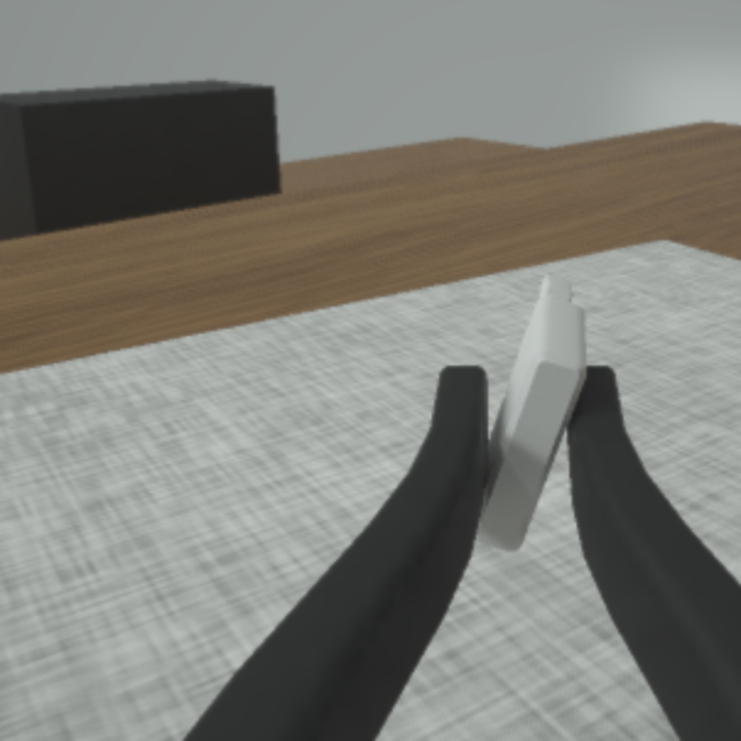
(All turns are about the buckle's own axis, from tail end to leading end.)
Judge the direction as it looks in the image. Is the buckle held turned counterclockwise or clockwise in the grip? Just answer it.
clockwise
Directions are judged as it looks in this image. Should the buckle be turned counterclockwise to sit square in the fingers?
yes
